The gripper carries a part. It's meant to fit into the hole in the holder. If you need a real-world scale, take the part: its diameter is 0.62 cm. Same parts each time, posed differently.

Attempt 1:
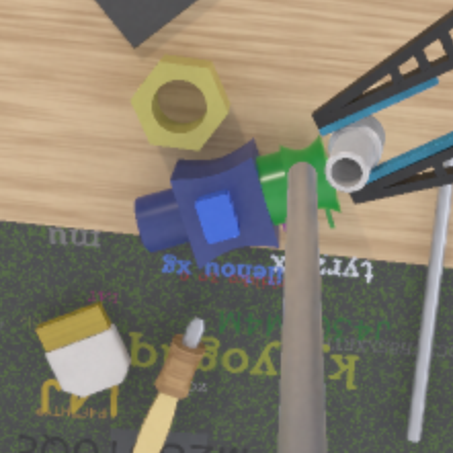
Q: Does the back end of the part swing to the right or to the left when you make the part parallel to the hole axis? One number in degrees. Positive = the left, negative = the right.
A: 9
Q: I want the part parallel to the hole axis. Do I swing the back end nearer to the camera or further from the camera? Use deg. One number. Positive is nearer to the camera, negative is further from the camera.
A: -4
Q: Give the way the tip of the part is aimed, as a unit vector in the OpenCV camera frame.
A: [0.00, -0.32, 0.95]

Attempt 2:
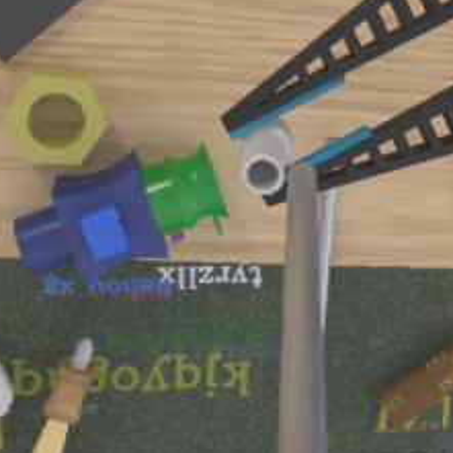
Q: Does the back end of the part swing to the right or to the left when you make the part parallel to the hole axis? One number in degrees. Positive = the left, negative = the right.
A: 0
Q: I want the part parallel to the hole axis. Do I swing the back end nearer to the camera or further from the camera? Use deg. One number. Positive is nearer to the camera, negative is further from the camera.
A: 0
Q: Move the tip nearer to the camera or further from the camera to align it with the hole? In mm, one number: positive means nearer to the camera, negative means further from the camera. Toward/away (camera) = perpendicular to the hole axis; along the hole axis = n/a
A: -1
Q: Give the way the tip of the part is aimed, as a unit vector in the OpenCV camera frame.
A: [0.00, -0.32, 0.95]

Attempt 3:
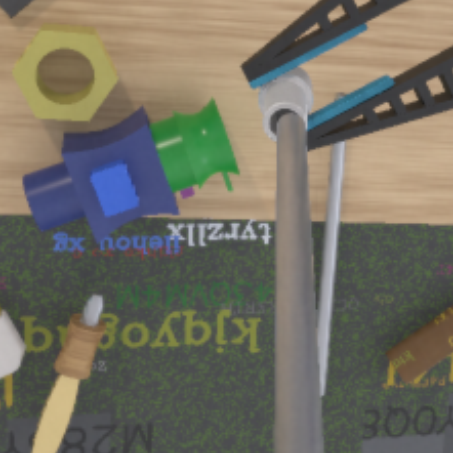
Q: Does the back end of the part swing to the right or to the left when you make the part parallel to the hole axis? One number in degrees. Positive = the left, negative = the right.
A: 1
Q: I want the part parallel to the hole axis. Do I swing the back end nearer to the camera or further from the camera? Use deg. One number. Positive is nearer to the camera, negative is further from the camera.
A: 4
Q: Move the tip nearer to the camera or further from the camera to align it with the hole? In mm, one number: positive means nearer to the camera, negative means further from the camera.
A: 0
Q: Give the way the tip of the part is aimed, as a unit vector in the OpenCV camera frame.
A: [-0.02, -0.41, 0.91]

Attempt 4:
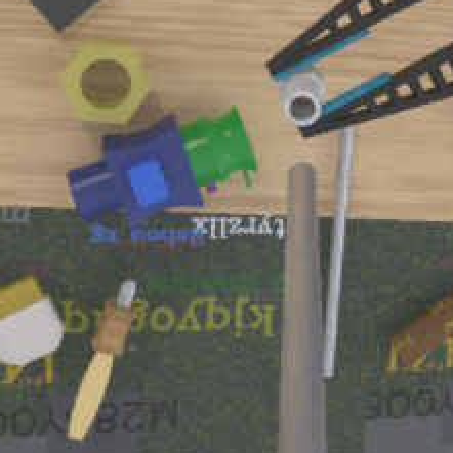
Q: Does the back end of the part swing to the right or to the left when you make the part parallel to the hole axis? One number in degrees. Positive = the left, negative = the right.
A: 0
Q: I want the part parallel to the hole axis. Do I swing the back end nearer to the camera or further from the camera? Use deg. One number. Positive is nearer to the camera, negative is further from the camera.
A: 0
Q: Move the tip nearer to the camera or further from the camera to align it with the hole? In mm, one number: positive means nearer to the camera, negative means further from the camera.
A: 0
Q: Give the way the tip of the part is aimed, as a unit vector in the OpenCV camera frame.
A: [0.00, -0.32, 0.95]
